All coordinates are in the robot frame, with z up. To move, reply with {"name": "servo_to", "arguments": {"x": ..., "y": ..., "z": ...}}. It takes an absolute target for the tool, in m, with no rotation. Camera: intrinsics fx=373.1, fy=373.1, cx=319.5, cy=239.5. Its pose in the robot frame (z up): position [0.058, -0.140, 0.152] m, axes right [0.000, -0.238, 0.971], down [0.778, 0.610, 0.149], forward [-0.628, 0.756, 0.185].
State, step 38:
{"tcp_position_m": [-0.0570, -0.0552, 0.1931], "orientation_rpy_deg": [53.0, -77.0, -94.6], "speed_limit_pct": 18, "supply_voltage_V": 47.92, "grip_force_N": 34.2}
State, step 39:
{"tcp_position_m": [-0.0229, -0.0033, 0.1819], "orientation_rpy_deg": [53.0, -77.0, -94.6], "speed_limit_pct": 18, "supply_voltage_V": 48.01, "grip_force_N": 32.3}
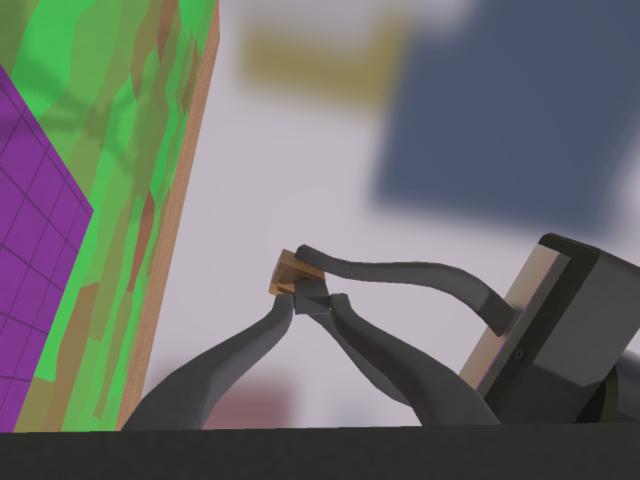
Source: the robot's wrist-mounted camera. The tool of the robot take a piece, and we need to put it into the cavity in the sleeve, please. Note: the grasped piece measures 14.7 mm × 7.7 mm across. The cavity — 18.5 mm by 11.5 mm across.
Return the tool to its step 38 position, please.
{"name": "servo_to", "arguments": {"x": -0.0570, "y": -0.0552, "z": 0.1931}}

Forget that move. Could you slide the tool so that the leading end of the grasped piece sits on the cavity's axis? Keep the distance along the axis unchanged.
{"name": "servo_to", "arguments": {"x": -0.0228, "y": -0.0022, "z": 0.1761}}
